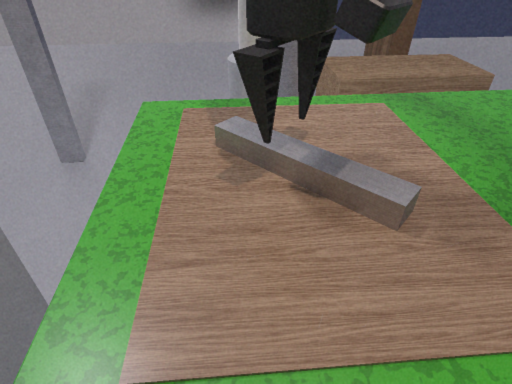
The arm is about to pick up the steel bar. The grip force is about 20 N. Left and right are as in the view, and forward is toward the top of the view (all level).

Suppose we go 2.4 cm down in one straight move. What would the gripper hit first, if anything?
Nothing
